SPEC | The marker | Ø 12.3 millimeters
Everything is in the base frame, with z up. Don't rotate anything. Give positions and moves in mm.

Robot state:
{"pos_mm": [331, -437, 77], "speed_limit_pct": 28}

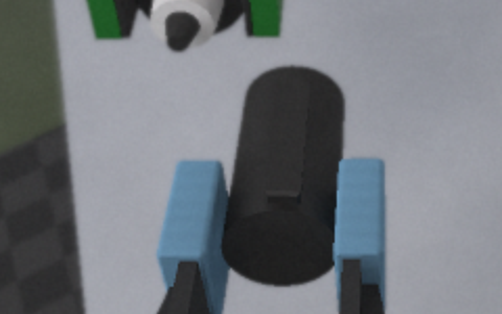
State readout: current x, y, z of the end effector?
[331, -437, 77]
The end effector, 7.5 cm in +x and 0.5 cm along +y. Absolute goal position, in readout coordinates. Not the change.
[406, -432, 77]
